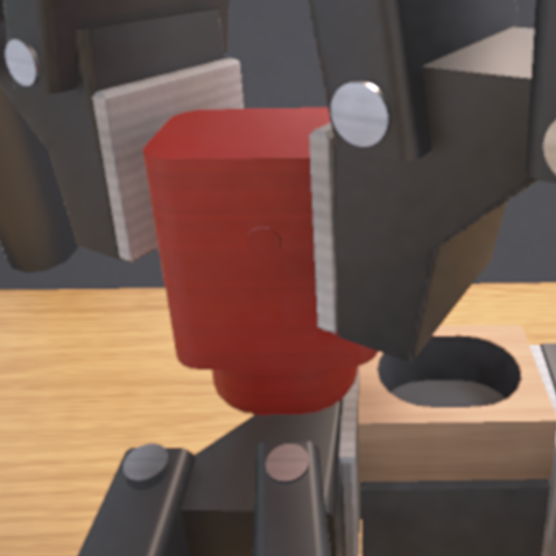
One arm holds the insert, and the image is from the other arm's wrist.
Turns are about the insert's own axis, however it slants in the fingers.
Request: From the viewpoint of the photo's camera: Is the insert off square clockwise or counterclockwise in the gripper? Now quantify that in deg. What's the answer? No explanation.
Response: counterclockwise, 30°
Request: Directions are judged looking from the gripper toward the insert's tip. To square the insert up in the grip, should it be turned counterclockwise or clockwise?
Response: clockwise
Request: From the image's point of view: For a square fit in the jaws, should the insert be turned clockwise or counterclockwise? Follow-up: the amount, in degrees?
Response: clockwise, 30°
